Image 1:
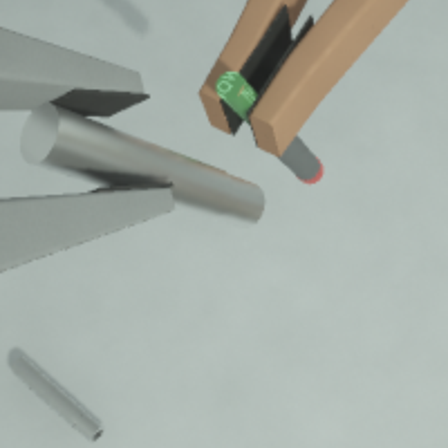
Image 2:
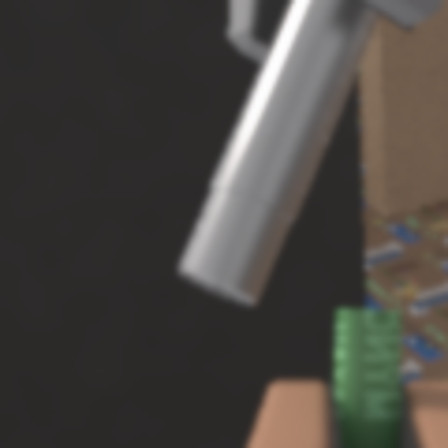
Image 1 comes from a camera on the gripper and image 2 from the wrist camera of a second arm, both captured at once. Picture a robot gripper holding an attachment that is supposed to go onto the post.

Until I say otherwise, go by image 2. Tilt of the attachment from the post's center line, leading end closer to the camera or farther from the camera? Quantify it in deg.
Closer, 7°
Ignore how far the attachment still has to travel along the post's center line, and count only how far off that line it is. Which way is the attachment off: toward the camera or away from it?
Away from the camera, 27 mm.
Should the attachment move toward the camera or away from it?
toward
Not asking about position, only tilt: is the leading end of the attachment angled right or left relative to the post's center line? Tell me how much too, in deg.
Left, 22°
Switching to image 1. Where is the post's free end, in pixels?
[229, 85]
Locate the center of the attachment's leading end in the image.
[247, 205]
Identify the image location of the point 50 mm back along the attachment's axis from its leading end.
[101, 155]
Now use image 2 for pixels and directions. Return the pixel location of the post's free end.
[369, 309]
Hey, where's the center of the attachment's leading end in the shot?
[216, 289]
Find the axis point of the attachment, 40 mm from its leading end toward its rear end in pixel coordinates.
[322, 40]
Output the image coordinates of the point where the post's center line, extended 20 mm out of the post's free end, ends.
[371, 147]
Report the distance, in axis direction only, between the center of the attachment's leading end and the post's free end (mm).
2 mm
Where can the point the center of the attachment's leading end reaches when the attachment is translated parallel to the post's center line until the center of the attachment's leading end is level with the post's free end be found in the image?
[216, 306]
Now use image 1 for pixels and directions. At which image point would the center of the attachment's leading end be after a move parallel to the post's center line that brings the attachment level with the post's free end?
[249, 207]
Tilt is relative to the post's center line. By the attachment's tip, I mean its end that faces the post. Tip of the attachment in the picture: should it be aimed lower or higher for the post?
higher
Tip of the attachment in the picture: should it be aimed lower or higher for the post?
higher
